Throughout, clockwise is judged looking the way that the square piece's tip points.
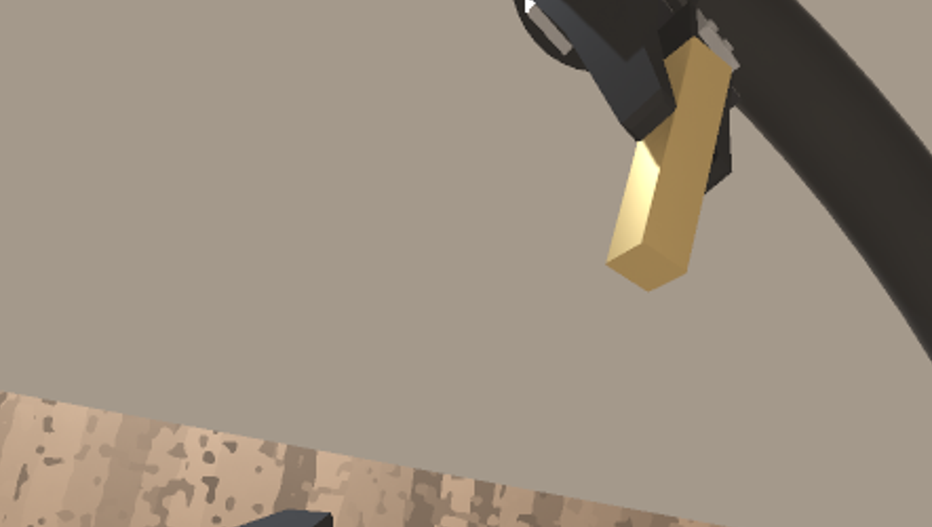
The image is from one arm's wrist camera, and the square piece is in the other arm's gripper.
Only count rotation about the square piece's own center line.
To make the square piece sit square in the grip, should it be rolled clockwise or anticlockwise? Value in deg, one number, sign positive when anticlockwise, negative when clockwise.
7

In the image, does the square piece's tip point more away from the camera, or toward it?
Toward

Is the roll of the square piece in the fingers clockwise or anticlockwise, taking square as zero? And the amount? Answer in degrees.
Clockwise, 7°
